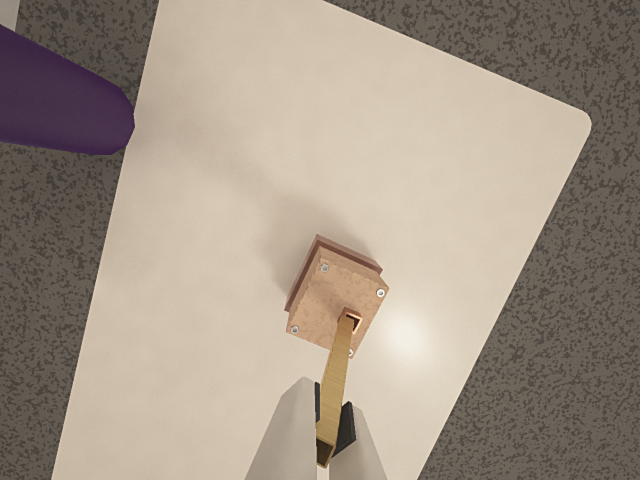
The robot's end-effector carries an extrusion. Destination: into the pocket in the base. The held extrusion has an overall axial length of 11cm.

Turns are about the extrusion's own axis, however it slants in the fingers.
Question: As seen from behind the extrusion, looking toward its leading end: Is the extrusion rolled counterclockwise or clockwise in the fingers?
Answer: counterclockwise
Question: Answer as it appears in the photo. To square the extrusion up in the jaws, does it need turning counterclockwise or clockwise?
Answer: clockwise
